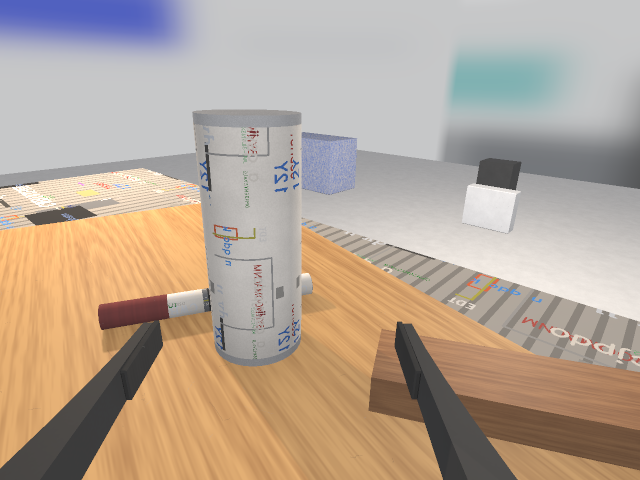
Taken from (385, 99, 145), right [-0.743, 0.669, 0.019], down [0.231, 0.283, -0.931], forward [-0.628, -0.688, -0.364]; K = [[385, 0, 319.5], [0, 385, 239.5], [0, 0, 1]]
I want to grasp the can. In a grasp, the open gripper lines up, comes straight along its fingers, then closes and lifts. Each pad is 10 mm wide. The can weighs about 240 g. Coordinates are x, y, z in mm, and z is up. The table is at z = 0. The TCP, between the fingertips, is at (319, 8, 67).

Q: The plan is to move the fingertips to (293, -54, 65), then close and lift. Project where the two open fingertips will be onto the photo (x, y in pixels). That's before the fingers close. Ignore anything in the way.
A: (167, 258) and (329, 260)

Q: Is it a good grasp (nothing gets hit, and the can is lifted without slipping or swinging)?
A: No

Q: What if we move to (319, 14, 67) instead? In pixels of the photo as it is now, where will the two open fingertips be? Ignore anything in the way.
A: (168, 340) and (408, 341)

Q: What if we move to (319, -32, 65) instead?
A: (124, 293) and (317, 295)

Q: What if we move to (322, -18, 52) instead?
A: (135, 338) and (336, 339)

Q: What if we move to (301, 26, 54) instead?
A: (238, 365) and (464, 366)

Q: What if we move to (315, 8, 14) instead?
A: (188, 441) and (389, 440)

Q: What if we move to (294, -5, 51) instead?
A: (214, 327) and (402, 327)

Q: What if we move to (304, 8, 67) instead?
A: (204, 317) and (421, 318)

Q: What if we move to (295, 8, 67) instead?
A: (225, 307) and (434, 308)
